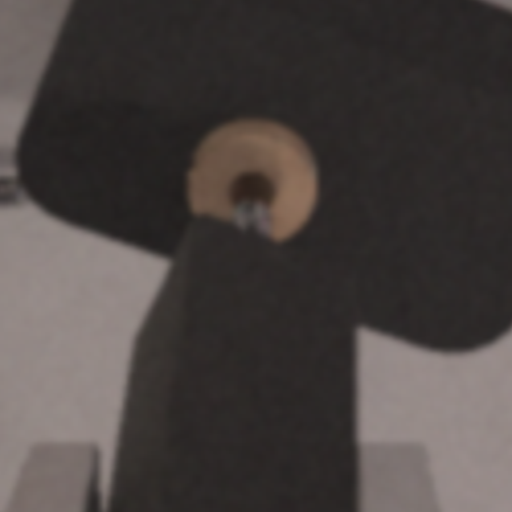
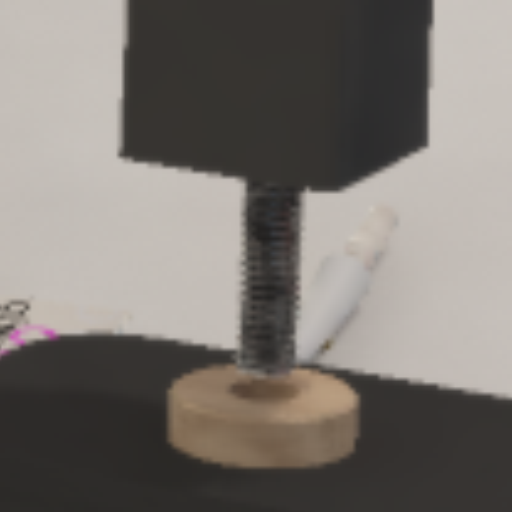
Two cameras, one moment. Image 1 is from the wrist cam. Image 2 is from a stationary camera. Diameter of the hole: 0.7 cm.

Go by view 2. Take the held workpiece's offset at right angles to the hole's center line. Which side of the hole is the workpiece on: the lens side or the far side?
the lens side
